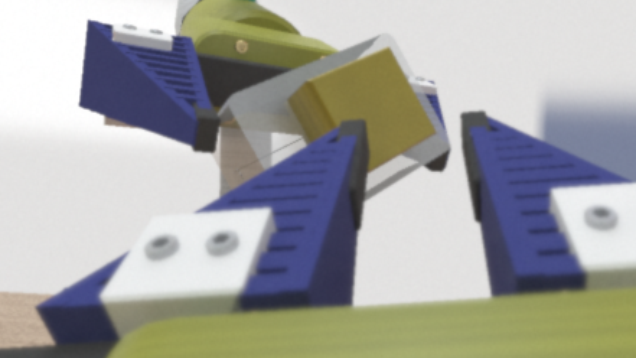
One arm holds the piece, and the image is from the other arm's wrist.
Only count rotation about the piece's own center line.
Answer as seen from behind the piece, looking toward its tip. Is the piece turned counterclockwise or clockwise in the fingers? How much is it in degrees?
clockwise, 31 degrees
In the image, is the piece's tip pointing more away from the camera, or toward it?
toward
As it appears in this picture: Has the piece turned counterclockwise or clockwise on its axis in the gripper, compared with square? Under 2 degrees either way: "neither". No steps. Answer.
counterclockwise
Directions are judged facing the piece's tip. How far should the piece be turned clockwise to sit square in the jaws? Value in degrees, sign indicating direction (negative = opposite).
+31
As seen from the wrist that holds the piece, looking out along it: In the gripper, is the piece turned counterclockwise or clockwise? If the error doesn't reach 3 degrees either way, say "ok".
clockwise
